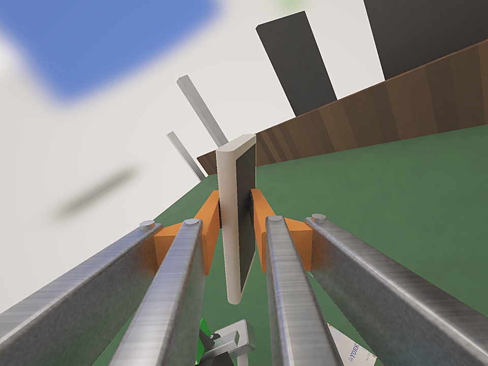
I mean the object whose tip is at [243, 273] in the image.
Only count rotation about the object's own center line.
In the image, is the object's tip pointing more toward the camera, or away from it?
away

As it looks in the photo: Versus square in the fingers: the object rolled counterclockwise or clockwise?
clockwise
